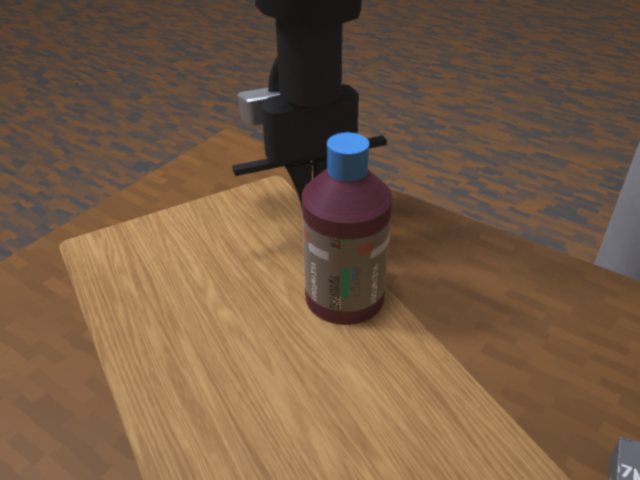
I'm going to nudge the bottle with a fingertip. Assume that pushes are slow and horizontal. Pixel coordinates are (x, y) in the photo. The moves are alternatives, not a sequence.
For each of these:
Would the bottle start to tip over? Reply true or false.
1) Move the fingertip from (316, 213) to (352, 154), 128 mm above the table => true
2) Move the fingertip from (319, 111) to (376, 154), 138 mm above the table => true
